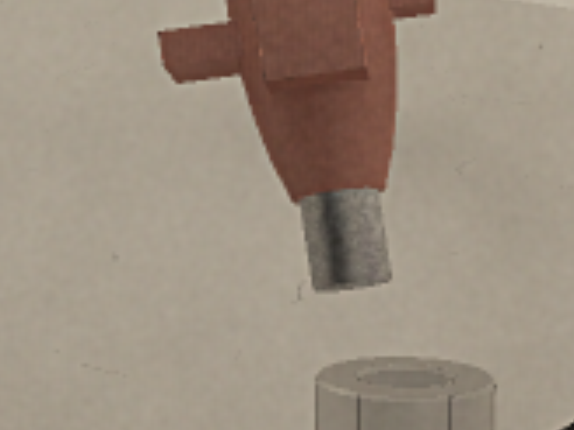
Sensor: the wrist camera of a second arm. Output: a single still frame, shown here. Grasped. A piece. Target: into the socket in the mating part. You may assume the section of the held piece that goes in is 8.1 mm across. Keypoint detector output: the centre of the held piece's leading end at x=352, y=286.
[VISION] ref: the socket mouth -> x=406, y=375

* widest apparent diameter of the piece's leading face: 76 px
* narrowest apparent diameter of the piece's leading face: 6 px
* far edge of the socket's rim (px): x=405, y=365
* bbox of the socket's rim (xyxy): [359, 365, 452, 386]
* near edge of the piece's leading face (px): x=350, y=283
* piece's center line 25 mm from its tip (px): x=315, y=39
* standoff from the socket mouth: 7.3 mm
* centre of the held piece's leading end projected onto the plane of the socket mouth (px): x=351, y=356
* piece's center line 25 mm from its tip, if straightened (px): x=356, y=31
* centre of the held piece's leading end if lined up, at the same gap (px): x=407, y=302
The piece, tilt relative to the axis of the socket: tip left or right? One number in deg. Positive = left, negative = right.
-10
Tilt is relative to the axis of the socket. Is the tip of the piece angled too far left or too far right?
Too far right
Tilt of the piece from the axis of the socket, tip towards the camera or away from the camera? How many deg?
towards, 15°
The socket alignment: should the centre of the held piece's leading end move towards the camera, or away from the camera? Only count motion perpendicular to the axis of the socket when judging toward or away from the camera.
towards
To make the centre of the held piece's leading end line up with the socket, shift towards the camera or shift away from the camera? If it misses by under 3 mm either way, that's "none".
towards
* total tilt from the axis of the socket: 18°
